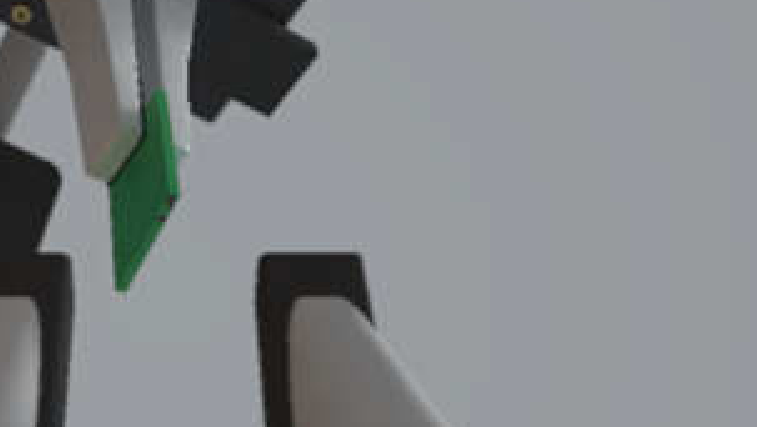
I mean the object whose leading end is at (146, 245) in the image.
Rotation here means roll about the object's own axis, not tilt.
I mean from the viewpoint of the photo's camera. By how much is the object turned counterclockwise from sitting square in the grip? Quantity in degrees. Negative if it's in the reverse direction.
8
